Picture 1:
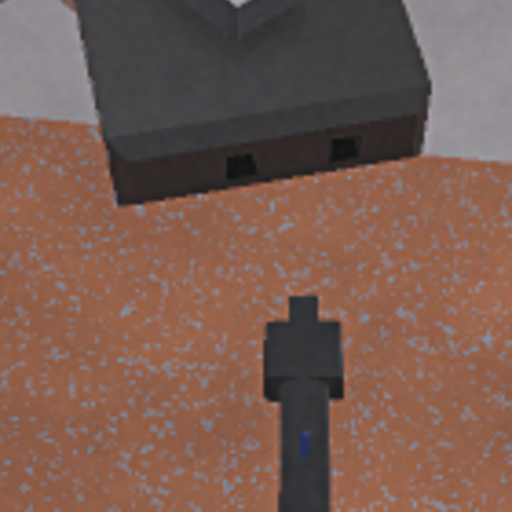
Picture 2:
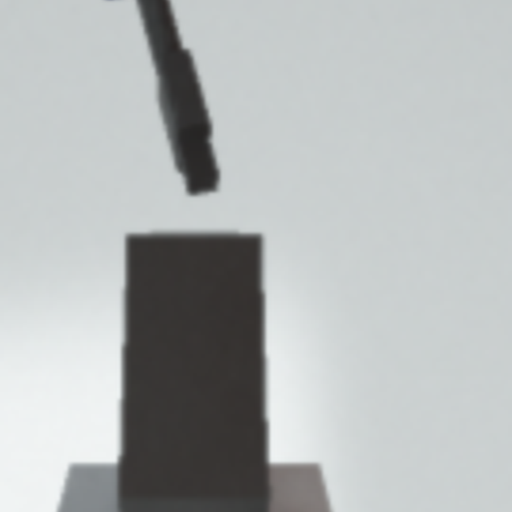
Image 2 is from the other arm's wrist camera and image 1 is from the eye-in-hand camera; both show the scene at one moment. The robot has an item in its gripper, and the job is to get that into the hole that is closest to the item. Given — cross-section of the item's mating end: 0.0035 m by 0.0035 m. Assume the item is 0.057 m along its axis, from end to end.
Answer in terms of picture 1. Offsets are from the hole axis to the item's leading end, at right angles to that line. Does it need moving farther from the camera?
No.

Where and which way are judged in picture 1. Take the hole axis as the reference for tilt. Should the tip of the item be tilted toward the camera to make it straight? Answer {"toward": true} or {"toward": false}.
{"toward": true}

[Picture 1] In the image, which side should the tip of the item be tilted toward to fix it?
Left

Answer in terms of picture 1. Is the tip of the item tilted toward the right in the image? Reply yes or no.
yes

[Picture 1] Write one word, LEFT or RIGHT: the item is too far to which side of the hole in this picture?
RIGHT

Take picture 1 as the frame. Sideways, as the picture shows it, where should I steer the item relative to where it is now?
Further left
